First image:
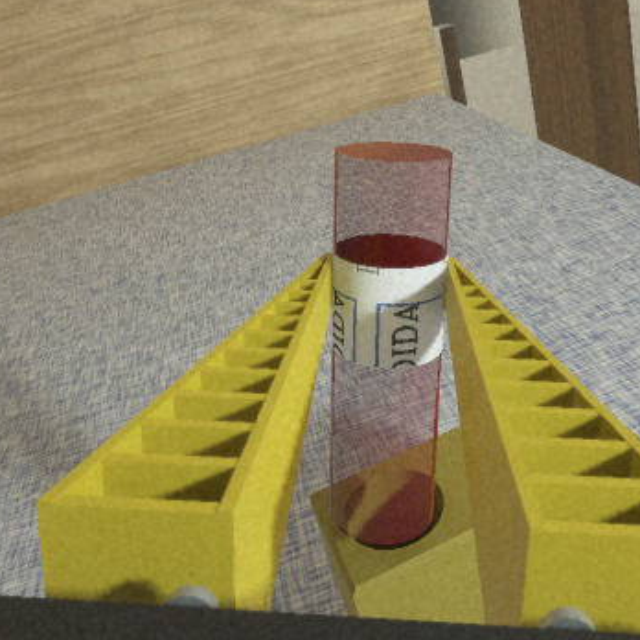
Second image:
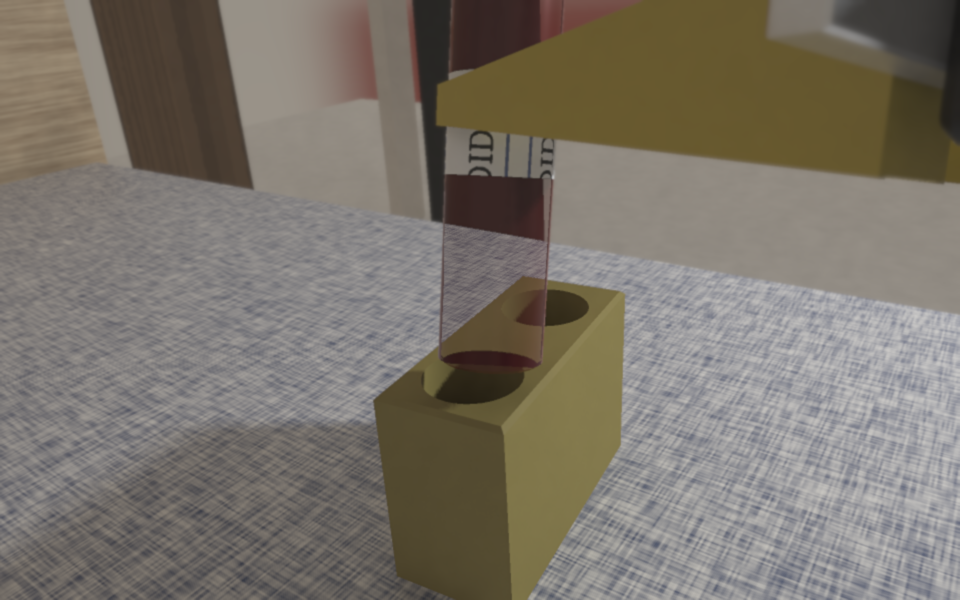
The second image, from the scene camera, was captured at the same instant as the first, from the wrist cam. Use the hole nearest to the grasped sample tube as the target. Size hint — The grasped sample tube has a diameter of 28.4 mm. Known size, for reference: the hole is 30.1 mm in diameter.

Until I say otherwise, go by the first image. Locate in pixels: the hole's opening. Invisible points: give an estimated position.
(393, 506)
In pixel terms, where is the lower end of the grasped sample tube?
(380, 510)
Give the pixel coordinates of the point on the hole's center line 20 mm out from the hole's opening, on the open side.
(378, 453)
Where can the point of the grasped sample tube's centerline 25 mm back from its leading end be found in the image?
(383, 428)
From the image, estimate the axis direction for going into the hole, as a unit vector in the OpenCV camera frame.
[0.22, 0.91, 0.35]
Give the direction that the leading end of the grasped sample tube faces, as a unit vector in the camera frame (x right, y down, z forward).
[-0.02, 0.97, 0.23]
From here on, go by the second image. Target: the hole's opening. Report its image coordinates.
(472, 376)
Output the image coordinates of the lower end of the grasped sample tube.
(490, 361)
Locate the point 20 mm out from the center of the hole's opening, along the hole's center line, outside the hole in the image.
(468, 313)
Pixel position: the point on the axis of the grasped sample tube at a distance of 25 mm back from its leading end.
(494, 270)
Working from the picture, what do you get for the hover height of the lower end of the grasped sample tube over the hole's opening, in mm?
9.7
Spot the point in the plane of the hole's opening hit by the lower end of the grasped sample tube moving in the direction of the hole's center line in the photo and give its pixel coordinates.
(491, 392)
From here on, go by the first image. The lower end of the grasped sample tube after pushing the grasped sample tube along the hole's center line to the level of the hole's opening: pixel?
(388, 537)
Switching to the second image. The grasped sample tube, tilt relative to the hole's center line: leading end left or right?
left
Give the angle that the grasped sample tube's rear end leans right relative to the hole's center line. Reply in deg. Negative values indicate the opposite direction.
6
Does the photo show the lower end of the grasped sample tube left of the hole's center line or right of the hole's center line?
right
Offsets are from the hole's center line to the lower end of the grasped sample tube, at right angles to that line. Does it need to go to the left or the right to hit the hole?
left
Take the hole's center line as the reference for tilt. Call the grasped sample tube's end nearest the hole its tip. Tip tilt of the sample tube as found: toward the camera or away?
As found, the tip is tilted 15° toward the camera.
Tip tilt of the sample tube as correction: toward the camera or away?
As correction, the tip should be tilted 15° away from the camera.
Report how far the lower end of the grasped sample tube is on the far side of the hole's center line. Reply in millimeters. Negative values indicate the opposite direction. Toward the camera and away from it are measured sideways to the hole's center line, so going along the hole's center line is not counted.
-9.5
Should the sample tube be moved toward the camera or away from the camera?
away from the camera
